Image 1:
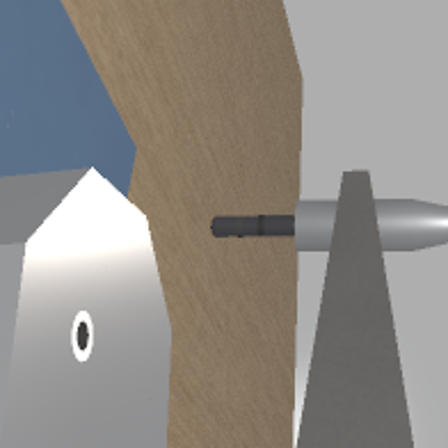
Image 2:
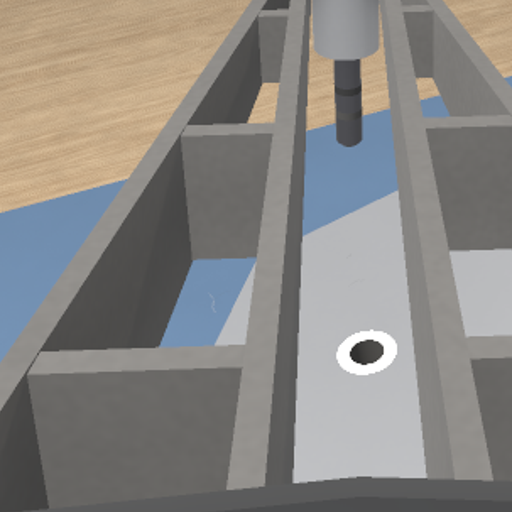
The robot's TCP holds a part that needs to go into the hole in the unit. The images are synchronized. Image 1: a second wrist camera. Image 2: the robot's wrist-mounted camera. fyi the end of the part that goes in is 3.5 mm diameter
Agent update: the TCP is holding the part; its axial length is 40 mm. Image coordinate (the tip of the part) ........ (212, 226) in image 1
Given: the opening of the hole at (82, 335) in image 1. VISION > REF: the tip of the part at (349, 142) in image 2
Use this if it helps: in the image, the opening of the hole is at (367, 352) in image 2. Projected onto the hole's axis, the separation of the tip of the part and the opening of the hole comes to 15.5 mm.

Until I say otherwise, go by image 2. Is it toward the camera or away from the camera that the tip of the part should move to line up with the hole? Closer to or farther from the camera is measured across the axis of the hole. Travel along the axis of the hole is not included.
Toward
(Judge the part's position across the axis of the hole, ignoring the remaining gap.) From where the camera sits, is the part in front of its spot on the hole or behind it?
behind
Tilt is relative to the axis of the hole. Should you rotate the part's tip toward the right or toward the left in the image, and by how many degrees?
Toward the right, 7°
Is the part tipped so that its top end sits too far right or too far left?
right
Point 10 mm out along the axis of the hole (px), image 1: (150, 330)
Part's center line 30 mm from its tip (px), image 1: (394, 225)
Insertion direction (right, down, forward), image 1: [-0.99, 0.11, 0.08]
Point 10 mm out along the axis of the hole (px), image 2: (354, 282)
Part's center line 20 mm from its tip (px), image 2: (345, 2)
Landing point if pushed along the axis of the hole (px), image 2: (366, 239)
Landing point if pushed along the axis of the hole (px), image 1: (121, 235)
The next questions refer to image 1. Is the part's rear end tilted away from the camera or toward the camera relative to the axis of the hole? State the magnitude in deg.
Away, 5°
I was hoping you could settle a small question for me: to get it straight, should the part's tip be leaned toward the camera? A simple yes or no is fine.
No
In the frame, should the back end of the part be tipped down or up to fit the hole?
up
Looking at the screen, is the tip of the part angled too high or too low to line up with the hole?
Too high
